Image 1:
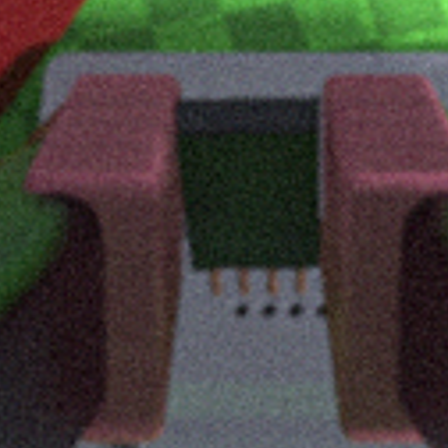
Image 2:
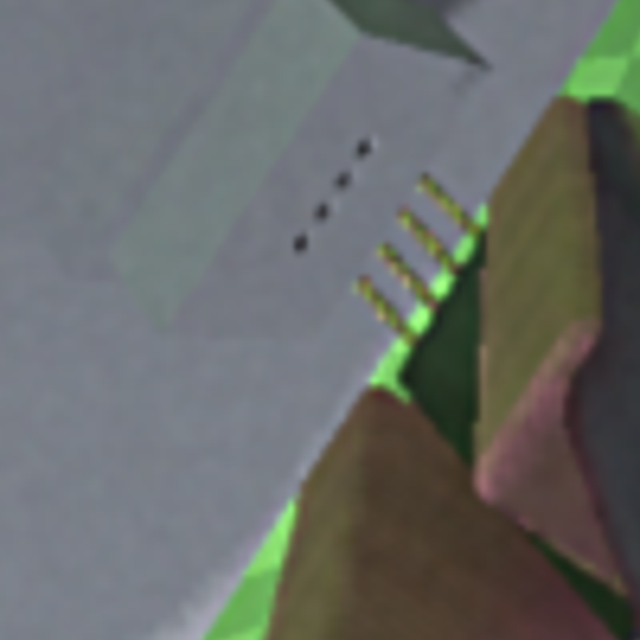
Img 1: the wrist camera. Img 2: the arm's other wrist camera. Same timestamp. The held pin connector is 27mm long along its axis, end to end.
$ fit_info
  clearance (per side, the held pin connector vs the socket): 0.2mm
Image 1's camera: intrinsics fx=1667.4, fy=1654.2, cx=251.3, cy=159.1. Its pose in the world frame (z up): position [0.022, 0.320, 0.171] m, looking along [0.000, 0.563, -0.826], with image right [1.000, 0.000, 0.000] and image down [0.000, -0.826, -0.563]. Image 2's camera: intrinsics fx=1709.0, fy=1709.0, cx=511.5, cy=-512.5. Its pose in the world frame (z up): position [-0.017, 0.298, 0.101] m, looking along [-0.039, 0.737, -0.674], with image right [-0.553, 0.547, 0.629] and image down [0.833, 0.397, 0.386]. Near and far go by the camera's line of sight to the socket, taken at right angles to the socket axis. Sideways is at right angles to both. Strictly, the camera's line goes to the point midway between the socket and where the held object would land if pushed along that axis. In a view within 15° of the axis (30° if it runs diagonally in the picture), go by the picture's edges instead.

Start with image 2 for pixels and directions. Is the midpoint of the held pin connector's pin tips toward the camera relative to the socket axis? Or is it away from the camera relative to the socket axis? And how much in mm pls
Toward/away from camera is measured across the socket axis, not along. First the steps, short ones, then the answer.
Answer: Image 2: leading end at (392, 230), socket at (335, 195)
Image 1: leading end at (258, 291), socket at (280, 309)
Let g be the gap along the axis, d the offset away from image 2's camera, and s the offset to the right in image 2
s ≈ 1.3 mm
In image 2 it looks 4.1 mm out along the axis: 0.85 g + 0.53 d = 4.1
In image 1 it looks 1.6 mm out along the axis: 0.49 g + 0.82 d + 0.31 s = 1.6
Solving: g = 6.2 mm, d = -2.3 mm
So: Toward, 2.3 mm

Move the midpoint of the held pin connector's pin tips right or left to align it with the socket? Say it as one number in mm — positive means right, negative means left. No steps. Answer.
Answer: -1.3

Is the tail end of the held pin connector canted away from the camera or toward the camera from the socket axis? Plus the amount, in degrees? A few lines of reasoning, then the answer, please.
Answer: If it were straight, the held pin connector would be seen about 60° from end-on
It's seen about 59° from end-on
Its tail end leans 60 - 59 = 1° toward the camera, so its leading end points away from the camera
So: Toward, 1°
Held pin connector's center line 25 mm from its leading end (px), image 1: (248, 131)
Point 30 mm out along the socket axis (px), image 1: (286, 125)
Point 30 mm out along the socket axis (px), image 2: (632, 548)
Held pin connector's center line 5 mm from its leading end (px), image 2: (440, 282)
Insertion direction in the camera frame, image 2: [-0.63, -0.39, 0.67]
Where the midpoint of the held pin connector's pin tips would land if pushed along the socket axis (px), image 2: (336, 166)
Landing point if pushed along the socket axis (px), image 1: (258, 325)

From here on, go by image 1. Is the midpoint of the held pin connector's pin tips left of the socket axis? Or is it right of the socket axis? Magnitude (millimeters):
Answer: Left, 2.1 mm

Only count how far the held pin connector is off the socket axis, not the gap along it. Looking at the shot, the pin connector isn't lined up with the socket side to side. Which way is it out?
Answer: Left

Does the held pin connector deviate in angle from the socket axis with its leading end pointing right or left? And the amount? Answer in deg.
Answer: Right, 2°

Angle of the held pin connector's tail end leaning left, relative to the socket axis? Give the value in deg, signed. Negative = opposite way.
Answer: 2
